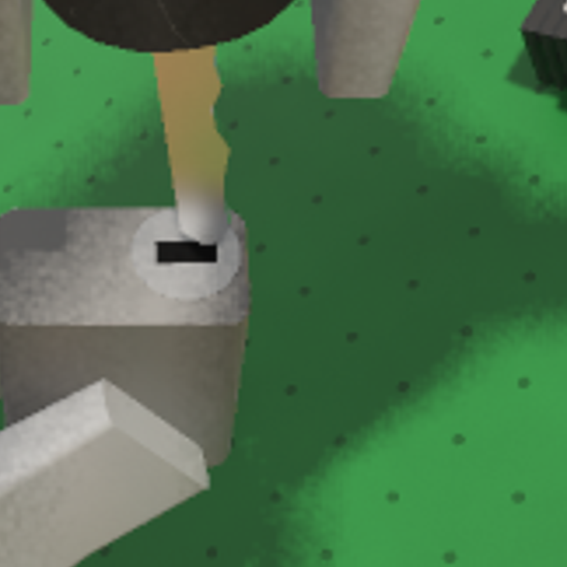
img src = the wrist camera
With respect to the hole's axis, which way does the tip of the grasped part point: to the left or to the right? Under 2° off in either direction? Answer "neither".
Right
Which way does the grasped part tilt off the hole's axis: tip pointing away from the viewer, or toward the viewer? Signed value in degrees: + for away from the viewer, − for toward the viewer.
-5.4
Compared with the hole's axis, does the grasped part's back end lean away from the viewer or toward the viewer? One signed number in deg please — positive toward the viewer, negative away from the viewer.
-5.4
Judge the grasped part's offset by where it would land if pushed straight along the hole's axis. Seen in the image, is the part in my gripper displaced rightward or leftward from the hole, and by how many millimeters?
Rightward, 2.8 mm
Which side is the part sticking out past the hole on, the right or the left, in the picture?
right
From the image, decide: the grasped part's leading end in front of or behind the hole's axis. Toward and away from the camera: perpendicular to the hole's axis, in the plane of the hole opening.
Behind
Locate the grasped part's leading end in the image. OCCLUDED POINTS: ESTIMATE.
(211, 235)
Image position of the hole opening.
(185, 252)
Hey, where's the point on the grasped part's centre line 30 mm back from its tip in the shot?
(186, 49)
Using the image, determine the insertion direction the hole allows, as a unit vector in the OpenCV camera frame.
[0.01, 0.56, 0.83]
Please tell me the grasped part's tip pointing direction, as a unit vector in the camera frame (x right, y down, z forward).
[0.14, 0.64, 0.75]
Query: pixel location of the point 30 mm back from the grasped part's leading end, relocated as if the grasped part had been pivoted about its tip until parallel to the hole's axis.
(226, 71)
